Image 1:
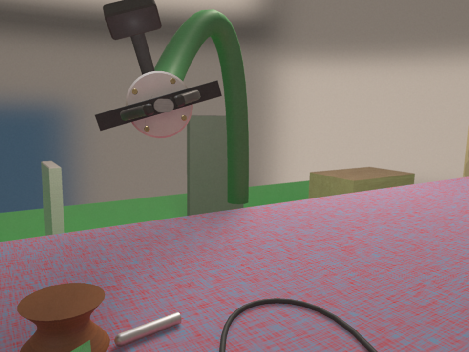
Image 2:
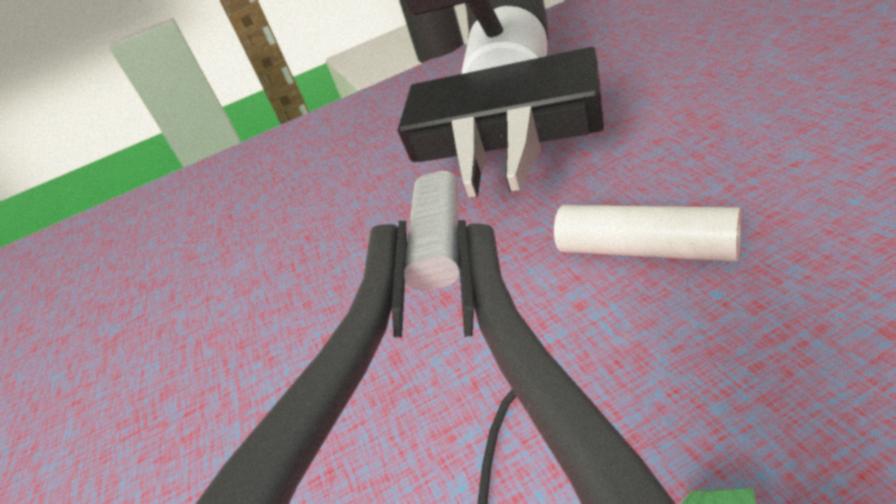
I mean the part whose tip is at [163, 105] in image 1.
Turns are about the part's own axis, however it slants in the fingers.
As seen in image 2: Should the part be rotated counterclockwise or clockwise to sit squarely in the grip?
clockwise

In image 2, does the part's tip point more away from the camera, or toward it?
away

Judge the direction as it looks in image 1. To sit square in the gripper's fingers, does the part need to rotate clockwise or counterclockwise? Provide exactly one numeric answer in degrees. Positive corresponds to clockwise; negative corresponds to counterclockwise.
-17

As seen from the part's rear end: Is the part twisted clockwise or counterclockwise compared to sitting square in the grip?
counterclockwise
